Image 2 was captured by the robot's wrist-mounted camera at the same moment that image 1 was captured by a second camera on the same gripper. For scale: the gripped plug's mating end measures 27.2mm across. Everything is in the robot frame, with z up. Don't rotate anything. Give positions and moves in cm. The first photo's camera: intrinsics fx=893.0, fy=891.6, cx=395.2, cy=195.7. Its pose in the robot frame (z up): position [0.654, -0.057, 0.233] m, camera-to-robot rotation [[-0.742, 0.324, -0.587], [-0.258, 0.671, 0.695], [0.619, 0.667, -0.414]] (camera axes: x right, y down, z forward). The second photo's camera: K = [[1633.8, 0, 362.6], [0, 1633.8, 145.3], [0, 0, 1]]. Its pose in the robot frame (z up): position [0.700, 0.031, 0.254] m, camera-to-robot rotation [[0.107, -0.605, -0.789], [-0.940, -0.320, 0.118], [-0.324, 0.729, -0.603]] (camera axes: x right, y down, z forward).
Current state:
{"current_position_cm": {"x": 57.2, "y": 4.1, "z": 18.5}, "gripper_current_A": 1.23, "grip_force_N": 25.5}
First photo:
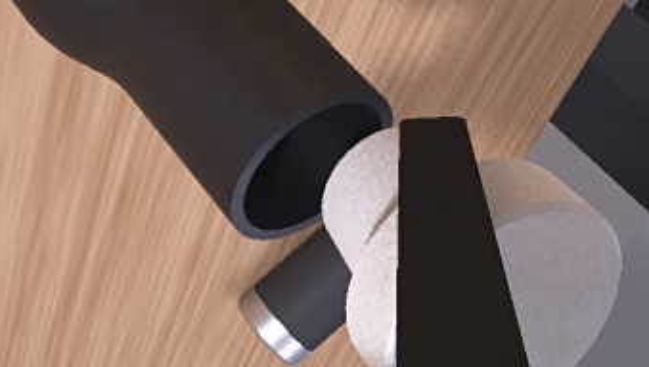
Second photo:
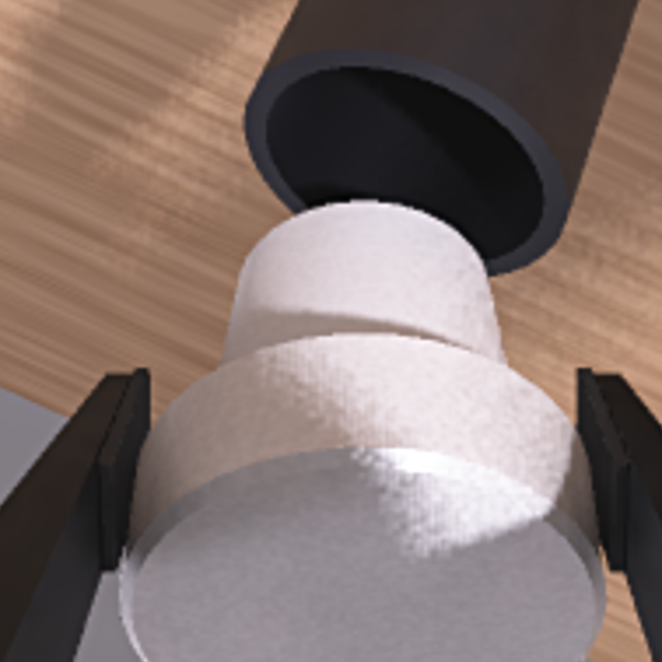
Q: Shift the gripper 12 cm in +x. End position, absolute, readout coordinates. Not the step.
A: {"x": 69.2, "y": 4.1, "z": 18.5}
